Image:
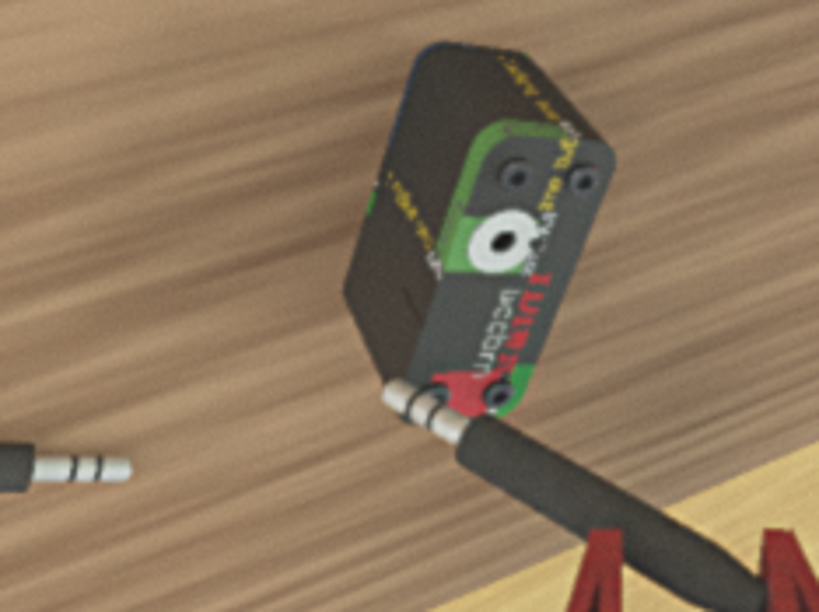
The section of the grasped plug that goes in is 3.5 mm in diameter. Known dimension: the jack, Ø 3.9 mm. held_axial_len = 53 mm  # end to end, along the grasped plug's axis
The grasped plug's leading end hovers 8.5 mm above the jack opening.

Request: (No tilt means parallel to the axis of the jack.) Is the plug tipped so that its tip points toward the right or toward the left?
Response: Its tip points toward the left.
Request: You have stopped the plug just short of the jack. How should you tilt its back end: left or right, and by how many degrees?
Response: Left, 27°
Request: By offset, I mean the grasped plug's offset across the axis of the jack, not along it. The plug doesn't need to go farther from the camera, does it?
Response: No, it doesn't.
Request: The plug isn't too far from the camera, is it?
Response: Yes, it is.
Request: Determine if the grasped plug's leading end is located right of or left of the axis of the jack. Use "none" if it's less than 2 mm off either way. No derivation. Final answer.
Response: left
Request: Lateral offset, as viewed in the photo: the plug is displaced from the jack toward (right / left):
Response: Left
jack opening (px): (503, 241)
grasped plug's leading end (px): (390, 389)
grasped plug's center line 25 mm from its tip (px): (546, 481)
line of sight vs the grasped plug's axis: 55°
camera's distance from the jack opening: 15.1 cm
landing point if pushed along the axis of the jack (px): (370, 345)
